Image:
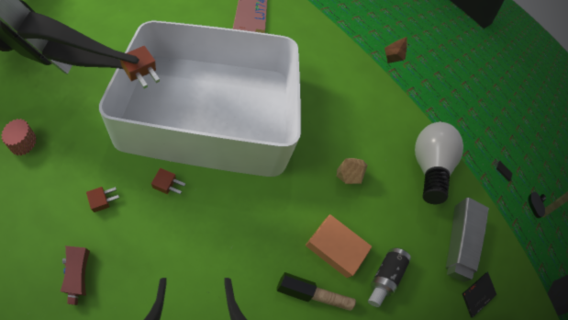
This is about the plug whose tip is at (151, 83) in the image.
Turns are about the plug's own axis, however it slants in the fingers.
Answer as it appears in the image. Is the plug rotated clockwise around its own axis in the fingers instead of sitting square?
yes

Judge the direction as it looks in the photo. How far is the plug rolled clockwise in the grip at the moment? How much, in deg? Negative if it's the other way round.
21

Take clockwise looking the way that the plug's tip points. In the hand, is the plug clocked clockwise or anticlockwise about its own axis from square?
anticlockwise

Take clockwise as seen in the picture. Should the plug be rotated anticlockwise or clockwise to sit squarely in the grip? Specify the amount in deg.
21° anticlockwise
